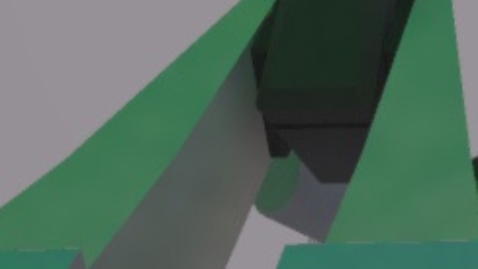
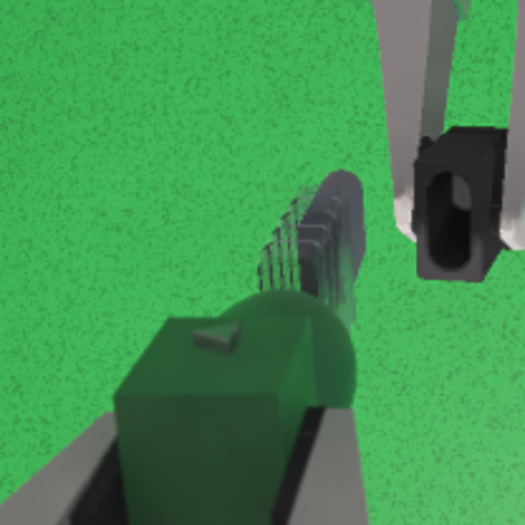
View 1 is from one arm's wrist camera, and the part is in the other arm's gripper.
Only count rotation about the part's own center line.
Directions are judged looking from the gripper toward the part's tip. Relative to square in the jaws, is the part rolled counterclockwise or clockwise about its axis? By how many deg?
0°
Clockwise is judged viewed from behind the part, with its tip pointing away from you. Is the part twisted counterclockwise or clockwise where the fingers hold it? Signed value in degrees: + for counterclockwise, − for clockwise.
0
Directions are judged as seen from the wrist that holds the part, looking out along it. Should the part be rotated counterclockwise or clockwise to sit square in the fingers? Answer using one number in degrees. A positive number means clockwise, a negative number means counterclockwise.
0
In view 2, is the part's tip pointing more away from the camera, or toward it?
Away
